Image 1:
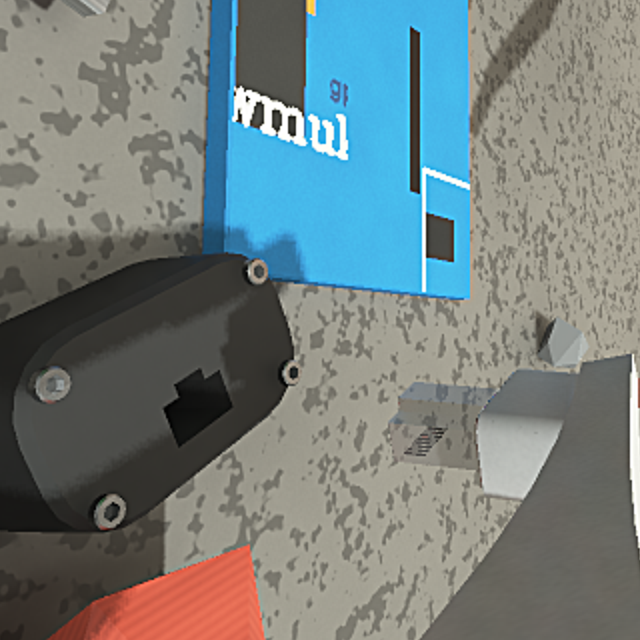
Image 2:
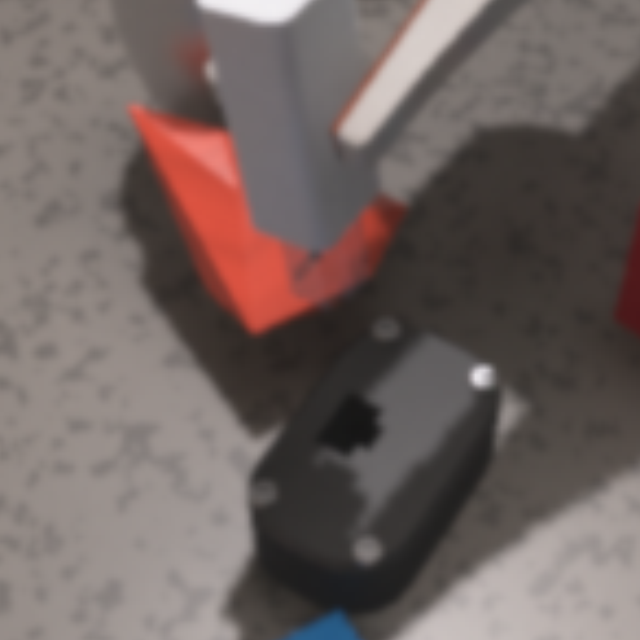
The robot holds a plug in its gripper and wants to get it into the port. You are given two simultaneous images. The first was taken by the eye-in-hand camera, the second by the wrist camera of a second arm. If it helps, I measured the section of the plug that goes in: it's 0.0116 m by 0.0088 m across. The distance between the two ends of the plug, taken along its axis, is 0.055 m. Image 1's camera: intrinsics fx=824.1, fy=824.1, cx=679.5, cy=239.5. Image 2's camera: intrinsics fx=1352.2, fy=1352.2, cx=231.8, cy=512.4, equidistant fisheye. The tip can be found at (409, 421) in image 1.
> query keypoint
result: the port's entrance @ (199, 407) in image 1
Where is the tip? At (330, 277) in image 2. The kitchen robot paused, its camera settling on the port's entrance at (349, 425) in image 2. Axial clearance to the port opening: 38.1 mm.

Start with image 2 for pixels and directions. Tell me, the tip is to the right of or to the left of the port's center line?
Left

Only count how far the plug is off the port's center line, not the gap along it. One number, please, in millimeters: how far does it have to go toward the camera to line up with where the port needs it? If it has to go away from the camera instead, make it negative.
+2.1 mm

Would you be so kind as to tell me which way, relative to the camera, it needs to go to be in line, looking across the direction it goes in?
Toward the camera

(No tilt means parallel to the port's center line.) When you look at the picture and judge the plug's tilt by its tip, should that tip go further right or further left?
The tip should go further left.

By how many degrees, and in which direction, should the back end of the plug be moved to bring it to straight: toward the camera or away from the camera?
4°, toward the camera

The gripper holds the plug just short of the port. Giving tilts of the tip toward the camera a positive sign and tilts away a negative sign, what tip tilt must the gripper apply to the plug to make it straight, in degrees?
-4°

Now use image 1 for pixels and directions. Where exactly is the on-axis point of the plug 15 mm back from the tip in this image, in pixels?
(501, 430)

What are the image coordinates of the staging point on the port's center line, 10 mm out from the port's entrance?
(250, 405)

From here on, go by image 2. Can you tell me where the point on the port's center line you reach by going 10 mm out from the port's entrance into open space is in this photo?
(349, 392)

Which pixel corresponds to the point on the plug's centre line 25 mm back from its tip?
(307, 155)

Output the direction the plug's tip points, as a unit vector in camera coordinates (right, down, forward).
[0.18, 0.55, 0.82]

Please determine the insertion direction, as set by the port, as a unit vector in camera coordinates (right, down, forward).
[0.07, 0.49, 0.87]

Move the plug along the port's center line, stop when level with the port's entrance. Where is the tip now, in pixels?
(333, 415)

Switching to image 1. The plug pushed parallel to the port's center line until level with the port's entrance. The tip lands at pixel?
(205, 426)

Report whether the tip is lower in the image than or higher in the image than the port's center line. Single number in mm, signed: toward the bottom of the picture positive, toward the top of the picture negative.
3.1

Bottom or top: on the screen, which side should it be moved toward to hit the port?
top

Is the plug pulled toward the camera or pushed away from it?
pushed
